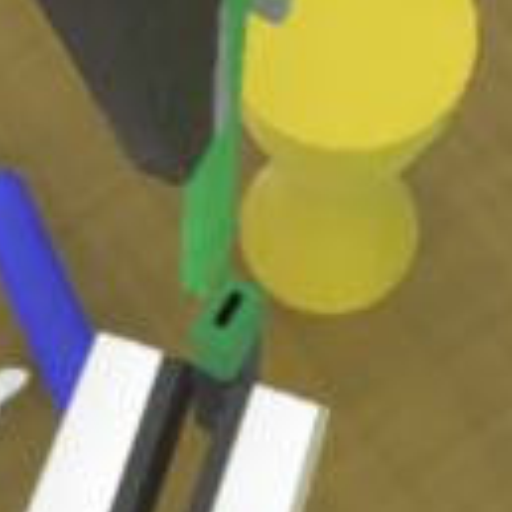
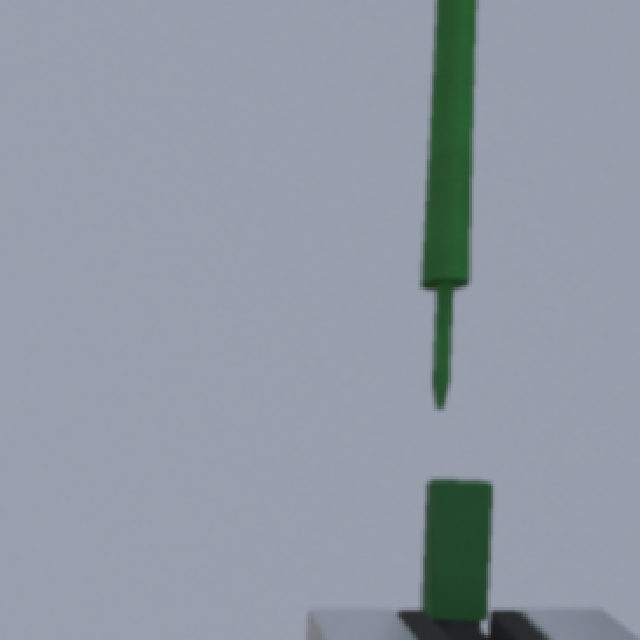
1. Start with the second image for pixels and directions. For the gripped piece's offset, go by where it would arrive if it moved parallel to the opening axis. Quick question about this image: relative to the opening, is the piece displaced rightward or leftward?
It's displaced leftward.

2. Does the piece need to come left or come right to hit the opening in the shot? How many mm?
Right, 2 mm

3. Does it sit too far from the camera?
No.

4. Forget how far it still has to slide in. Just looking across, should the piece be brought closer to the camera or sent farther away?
farther away

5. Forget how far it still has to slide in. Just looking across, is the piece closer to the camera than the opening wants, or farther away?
closer

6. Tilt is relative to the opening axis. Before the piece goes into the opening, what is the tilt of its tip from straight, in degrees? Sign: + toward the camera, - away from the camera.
+2°

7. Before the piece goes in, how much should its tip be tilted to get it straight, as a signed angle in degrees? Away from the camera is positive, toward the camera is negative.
+2°
